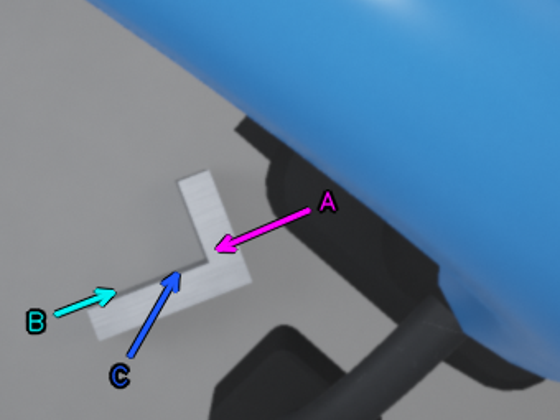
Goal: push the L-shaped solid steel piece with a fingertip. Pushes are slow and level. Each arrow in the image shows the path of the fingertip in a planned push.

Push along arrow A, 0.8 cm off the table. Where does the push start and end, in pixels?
From (308, 210) to (219, 248)

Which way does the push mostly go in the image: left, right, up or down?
left

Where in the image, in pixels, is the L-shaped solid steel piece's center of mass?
(181, 266)

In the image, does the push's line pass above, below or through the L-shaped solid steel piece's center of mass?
Through it

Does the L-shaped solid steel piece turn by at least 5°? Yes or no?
No
